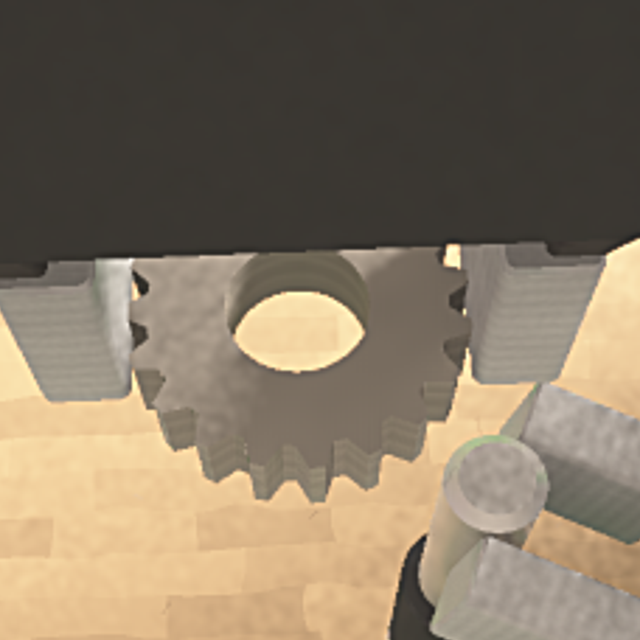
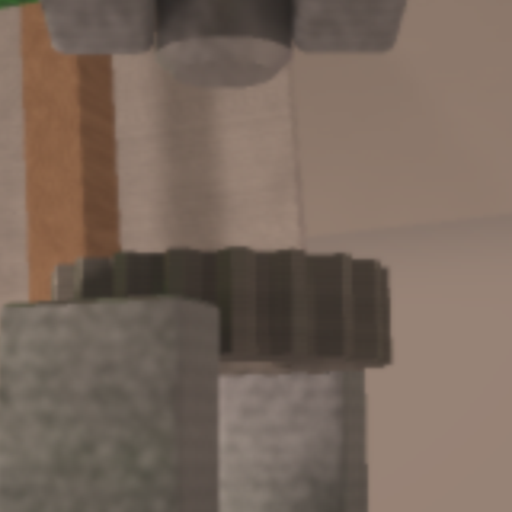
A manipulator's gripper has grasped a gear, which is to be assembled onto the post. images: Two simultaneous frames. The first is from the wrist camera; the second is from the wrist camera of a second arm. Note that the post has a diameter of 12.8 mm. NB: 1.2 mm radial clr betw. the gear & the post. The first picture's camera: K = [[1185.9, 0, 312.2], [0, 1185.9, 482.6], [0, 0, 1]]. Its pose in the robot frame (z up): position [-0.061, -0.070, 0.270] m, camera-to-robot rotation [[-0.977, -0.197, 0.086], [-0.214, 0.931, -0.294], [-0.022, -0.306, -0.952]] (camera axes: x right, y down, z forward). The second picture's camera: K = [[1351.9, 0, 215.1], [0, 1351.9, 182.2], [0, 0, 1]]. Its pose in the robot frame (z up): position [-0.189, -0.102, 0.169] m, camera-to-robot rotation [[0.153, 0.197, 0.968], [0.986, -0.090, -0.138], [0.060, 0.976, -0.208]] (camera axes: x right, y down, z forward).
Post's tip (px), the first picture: (497, 478)
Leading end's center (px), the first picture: (299, 350)
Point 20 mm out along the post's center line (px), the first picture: (523, 409)
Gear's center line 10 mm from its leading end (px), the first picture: (297, 306)
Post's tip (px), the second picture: (224, 75)
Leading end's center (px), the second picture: (219, 272)
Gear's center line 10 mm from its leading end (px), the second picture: (220, 365)
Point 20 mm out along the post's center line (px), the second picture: (225, 290)
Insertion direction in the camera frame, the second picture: [-0.01, -0.98, 0.20]
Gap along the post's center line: 14.9 mm
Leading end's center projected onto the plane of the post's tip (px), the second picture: (219, 139)
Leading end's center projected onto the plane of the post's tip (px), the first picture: (301, 406)

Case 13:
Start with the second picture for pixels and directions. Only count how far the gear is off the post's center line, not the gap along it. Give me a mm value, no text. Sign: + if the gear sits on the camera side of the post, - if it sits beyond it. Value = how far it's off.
-25.5

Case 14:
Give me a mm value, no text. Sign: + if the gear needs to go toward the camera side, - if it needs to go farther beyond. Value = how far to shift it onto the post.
25.5

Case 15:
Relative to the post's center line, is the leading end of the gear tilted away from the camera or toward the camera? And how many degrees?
0.0 deg
